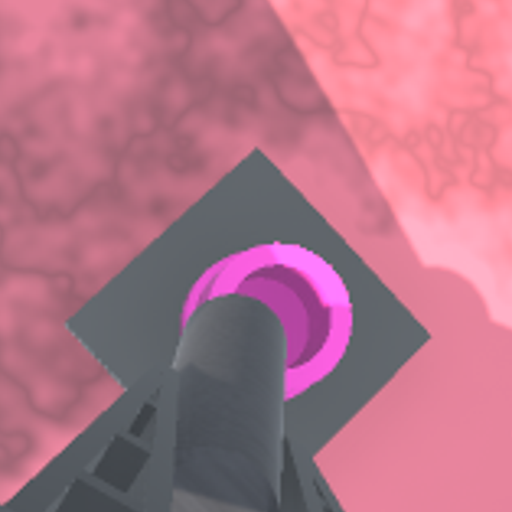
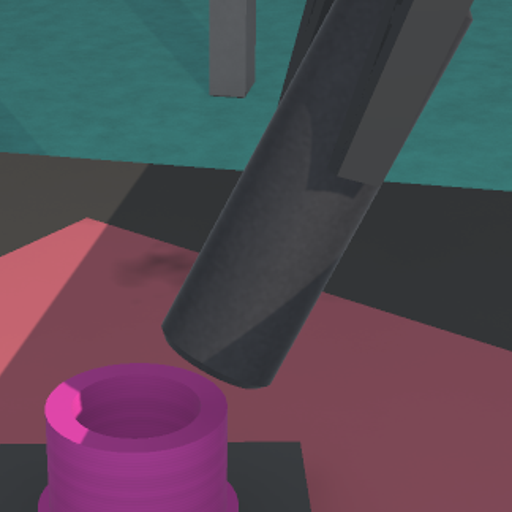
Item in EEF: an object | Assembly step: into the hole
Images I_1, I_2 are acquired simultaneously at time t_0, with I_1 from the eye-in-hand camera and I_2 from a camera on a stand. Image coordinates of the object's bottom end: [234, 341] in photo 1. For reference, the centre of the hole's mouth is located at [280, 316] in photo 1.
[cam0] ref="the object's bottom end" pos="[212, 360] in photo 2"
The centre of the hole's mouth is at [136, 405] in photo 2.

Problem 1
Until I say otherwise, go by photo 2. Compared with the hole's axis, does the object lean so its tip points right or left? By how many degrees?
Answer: Left, 28°
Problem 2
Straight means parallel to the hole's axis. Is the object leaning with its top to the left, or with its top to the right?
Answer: Top to the right
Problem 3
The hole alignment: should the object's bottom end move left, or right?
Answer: Left
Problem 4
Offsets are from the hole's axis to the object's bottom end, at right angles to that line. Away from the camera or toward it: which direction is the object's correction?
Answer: Away from the camera.
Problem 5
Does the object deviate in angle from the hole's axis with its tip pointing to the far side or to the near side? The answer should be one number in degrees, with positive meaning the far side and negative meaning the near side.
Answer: -10
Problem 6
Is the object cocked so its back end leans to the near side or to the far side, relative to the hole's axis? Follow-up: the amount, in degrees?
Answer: Far side, 10°
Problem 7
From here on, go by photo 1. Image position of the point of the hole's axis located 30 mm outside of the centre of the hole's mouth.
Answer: [319, 297]
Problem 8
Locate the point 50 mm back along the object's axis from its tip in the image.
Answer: [215, 455]
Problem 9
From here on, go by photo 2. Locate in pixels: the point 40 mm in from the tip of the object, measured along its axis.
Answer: [329, 146]
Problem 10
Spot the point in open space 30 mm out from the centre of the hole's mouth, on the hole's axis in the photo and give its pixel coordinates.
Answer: [133, 242]
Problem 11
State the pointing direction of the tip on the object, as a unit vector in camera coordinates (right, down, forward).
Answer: [-0.46, 0.87, 0.20]
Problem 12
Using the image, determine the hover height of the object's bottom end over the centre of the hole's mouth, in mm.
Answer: 10.3 mm
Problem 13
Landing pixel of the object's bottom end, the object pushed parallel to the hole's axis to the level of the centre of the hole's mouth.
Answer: [212, 415]
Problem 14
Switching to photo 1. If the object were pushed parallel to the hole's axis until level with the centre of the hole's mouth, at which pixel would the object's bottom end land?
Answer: [225, 345]
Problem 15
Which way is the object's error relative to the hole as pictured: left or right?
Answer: Left
